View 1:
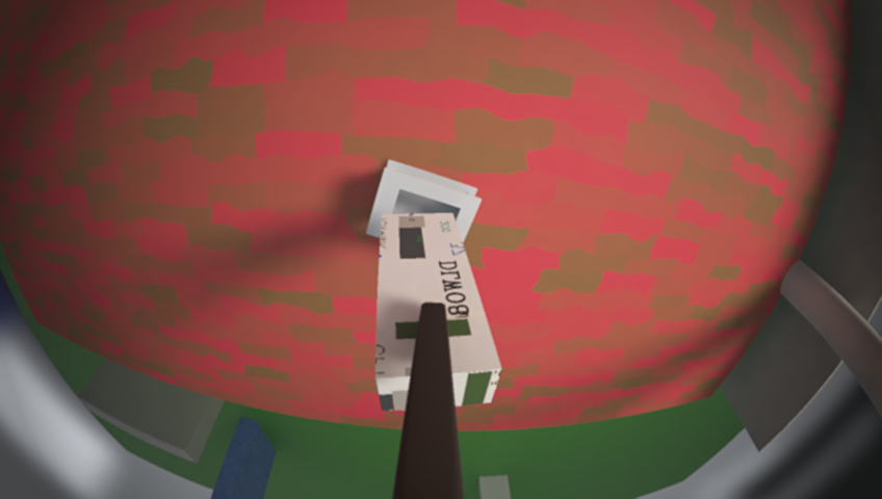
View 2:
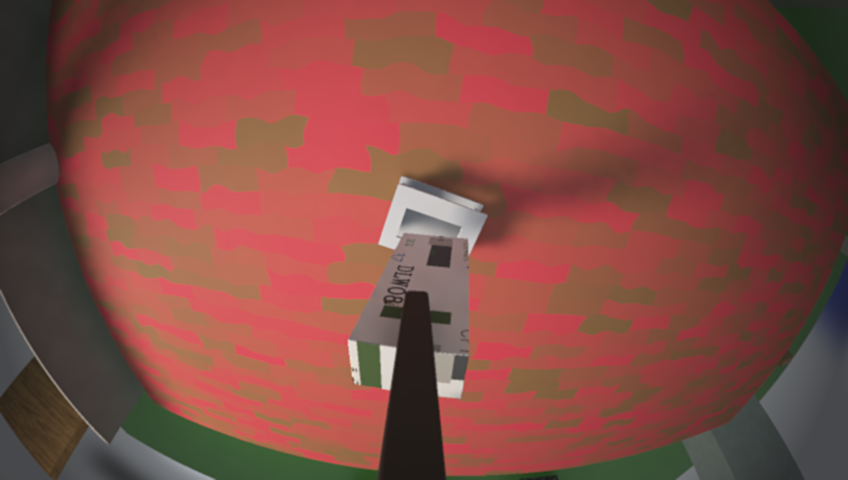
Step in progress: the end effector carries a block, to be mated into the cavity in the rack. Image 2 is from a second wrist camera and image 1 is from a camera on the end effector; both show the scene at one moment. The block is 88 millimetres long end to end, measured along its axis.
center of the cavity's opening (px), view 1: (425, 214)
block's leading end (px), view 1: (417, 230)
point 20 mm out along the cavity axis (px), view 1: (424, 230)
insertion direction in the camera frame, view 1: [-0.03, -0.49, 0.87]
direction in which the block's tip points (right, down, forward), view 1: [-0.12, -0.56, 0.82]
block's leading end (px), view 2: (434, 251)
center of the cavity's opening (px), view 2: (429, 232)
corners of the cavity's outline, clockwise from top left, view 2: (406, 207), (462, 227), (450, 254), (396, 236)
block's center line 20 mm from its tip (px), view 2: (430, 268)
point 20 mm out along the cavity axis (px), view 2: (428, 247)
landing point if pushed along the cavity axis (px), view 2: (434, 234)
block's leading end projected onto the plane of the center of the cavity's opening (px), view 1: (418, 212)

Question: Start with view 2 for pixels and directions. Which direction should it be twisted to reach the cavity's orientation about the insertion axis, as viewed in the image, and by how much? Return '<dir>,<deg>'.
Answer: clockwise,17

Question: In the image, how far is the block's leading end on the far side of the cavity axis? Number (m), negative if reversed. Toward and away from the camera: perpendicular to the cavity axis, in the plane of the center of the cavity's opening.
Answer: +0.0013

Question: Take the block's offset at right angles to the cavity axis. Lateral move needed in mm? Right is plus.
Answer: -3.3 mm

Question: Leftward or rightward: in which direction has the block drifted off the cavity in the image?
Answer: Rightward

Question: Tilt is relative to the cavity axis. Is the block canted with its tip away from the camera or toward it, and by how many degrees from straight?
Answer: Tip away from the camera, 5°

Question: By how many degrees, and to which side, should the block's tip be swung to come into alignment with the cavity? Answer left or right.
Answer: 5 degrees, left

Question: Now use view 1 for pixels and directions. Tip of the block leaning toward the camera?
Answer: Yes

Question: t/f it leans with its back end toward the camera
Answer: false
